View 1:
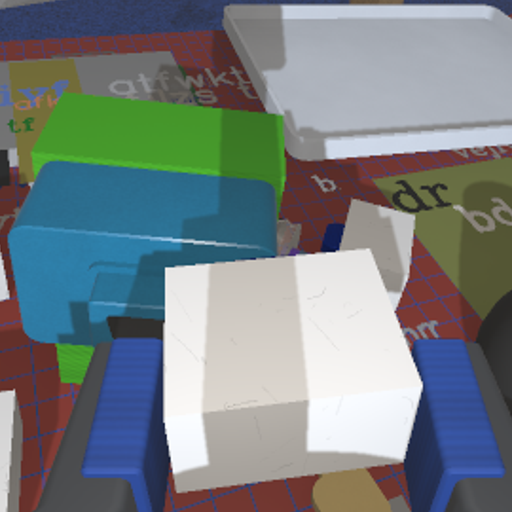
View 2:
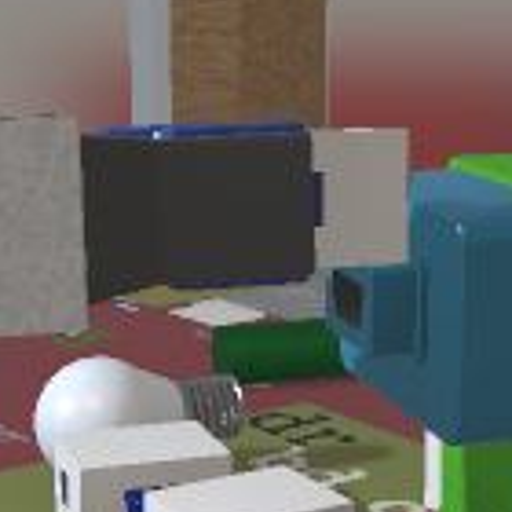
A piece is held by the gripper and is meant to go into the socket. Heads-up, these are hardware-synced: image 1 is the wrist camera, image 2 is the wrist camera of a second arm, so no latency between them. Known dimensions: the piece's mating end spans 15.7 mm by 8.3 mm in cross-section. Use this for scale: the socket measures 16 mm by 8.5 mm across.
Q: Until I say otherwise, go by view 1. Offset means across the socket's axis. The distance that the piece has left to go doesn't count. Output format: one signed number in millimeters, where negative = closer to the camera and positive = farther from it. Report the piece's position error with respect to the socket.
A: -23.6

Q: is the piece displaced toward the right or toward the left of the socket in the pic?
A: toward the right

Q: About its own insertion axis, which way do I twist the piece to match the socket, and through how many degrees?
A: Clockwise, through 7 degrees.

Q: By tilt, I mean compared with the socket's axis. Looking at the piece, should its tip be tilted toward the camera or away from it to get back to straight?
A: toward

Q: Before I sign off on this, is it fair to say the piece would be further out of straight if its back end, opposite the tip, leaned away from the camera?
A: No

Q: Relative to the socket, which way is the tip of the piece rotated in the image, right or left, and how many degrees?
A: Left, 7 degrees

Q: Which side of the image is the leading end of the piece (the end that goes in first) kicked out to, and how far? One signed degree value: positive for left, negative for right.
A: 7°

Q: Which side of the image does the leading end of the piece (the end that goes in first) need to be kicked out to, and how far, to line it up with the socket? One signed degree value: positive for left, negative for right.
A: -7°
